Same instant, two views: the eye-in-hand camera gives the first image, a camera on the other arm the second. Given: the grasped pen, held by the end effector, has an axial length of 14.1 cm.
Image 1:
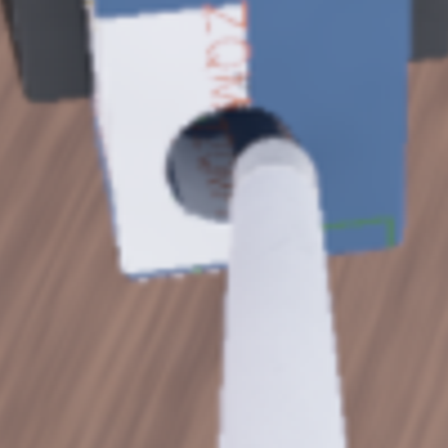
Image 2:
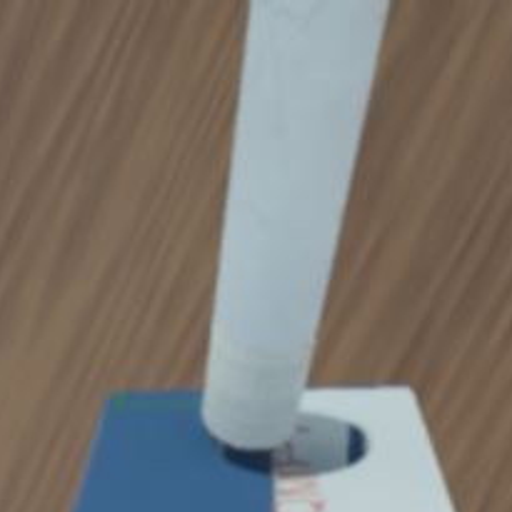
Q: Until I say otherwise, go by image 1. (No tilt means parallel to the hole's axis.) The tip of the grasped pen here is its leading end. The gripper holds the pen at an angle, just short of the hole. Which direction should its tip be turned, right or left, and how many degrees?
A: Left, 5 degrees
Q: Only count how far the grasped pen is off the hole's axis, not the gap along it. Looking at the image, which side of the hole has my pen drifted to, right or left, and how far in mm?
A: Right, 5 mm
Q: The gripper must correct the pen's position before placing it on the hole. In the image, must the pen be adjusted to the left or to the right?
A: To the left
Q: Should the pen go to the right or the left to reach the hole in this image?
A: The left
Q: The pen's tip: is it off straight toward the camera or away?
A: Away, by 19°.
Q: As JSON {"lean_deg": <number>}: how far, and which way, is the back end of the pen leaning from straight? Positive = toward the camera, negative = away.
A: {"lean_deg": 19}
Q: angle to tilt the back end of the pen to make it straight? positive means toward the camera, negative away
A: -19°
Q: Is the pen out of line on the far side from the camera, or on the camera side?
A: On the far side from the camera, 2 mm.
